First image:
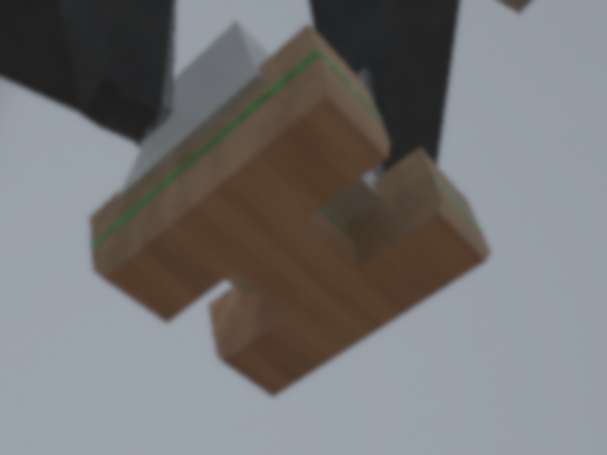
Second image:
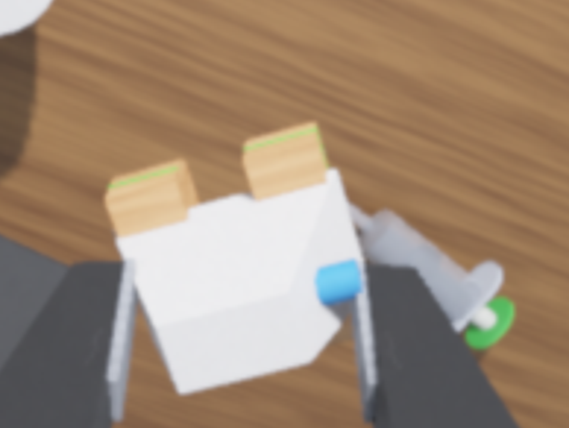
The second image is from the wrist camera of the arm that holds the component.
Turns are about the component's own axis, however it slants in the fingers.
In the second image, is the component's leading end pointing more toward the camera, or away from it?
away
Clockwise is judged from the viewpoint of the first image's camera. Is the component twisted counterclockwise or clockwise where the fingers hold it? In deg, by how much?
clockwise, 18°
